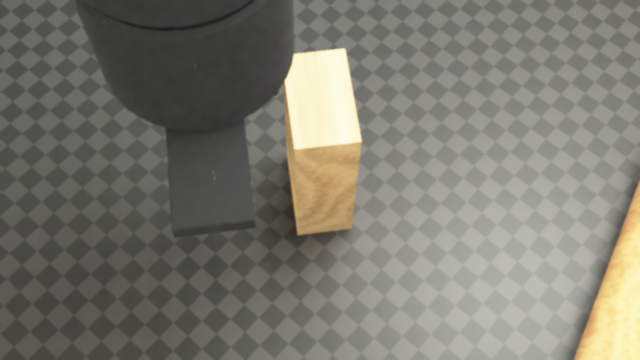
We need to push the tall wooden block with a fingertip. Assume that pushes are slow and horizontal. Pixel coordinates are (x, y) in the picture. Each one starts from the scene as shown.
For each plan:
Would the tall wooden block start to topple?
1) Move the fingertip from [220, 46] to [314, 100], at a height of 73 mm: Yes.
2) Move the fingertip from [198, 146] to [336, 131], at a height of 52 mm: Yes.
